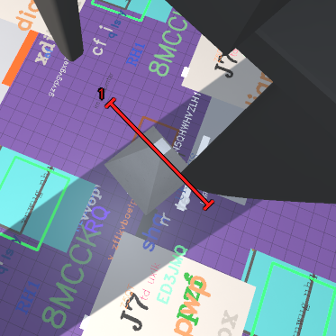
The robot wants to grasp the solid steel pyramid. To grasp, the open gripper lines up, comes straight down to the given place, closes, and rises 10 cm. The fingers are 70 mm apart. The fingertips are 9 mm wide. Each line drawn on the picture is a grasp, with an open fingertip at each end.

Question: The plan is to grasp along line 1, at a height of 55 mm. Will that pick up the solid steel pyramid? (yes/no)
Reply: no
